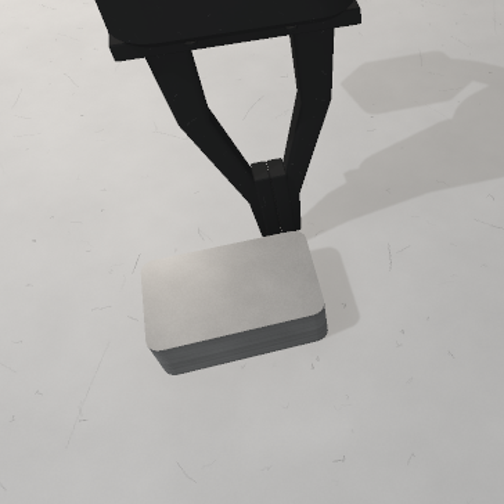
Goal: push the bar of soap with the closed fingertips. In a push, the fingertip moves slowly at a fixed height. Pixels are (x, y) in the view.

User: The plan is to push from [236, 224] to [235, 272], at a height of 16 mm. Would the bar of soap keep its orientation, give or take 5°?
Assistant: Yes
